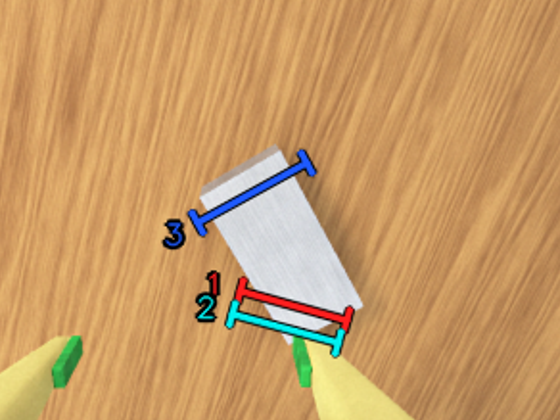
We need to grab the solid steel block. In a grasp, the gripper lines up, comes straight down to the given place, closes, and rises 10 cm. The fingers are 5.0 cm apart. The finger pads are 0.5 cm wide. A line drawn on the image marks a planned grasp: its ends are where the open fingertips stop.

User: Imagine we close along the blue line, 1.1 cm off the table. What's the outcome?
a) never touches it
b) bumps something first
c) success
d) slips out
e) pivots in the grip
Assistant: c
